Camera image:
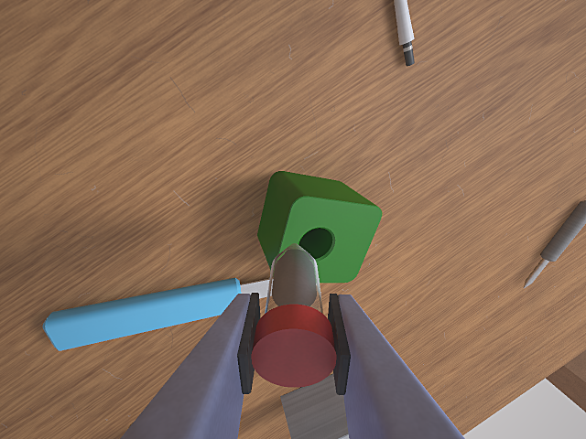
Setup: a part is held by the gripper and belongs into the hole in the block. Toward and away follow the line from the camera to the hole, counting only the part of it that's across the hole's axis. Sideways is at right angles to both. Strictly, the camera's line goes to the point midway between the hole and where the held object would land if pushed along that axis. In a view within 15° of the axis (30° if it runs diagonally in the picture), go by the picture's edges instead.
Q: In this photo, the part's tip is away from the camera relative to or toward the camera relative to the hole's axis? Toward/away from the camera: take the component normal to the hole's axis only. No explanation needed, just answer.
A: toward
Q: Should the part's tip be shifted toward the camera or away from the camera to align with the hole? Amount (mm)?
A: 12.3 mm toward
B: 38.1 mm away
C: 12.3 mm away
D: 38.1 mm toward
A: C
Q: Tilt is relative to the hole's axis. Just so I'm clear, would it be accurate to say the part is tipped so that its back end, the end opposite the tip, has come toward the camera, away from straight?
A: Yes
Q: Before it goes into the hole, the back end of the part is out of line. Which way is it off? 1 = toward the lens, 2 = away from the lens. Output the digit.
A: 1
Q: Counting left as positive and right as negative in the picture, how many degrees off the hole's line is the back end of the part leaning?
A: 15°
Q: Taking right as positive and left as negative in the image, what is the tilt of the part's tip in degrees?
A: 15°
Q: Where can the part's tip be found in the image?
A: [294, 247]
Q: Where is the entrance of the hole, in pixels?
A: [316, 245]
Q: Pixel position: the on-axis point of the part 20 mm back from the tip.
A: [294, 280]
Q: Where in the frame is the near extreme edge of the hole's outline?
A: [308, 232]
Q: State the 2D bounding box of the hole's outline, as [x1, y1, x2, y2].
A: [299, 228, 333, 260]
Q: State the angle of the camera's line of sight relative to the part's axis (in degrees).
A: 31°
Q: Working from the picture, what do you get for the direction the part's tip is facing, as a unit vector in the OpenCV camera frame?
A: [0.01, -0.41, 0.91]
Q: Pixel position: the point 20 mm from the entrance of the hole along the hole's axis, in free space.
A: [337, 273]
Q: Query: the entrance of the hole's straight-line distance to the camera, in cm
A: 11.3 cm
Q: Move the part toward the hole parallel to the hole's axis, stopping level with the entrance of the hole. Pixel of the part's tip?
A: [287, 236]
